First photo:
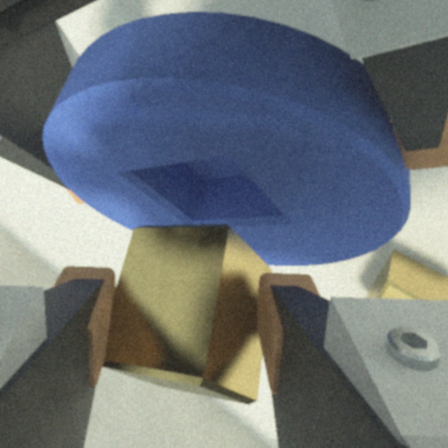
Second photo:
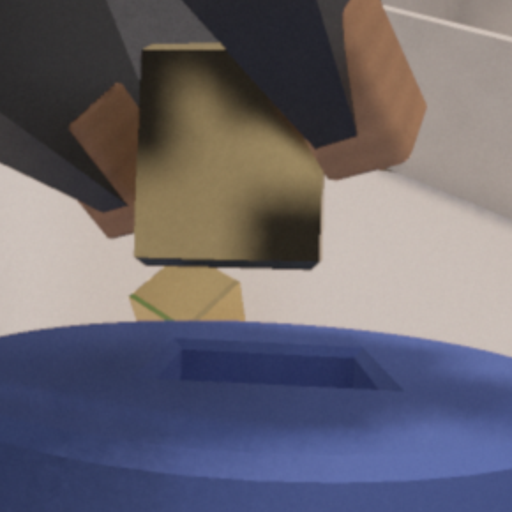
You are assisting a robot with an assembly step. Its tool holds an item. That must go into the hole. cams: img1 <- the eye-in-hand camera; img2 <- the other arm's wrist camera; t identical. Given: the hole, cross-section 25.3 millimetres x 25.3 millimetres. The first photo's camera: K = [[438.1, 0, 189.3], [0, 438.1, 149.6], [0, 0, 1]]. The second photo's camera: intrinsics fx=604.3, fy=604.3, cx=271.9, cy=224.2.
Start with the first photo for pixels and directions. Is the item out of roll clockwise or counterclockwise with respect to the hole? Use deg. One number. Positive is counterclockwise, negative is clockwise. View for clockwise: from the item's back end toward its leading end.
-6
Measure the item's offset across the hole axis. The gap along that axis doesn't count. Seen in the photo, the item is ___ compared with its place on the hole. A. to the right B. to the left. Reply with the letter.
A
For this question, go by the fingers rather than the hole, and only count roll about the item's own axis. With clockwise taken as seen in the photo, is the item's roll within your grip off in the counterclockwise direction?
Yes
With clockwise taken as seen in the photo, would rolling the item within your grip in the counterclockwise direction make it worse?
Yes
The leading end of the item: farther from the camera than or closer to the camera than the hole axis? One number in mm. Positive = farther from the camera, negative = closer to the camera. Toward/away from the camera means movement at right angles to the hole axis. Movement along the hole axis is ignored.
-4.2
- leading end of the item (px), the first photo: (205, 244)
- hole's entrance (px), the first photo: (205, 198)
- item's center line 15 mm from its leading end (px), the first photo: (189, 324)
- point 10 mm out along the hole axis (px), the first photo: (195, 241)
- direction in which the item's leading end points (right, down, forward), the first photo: [0.21, -0.83, 0.52]
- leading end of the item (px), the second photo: (239, 266)
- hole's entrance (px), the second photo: (268, 359)
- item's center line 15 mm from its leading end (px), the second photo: (242, 146)
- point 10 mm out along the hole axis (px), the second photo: (272, 280)
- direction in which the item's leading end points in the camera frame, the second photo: [-0.03, 1.00, -0.05]
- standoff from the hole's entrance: 11.5 mm
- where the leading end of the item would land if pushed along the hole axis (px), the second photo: (234, 361)
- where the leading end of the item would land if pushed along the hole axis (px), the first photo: (217, 192)
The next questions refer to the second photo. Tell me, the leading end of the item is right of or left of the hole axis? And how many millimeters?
4.2 mm left
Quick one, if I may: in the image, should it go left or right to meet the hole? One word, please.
right
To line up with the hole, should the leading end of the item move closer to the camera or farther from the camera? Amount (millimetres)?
1.9 mm farther
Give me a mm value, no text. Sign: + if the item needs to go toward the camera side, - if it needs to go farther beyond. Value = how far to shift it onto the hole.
-1.9
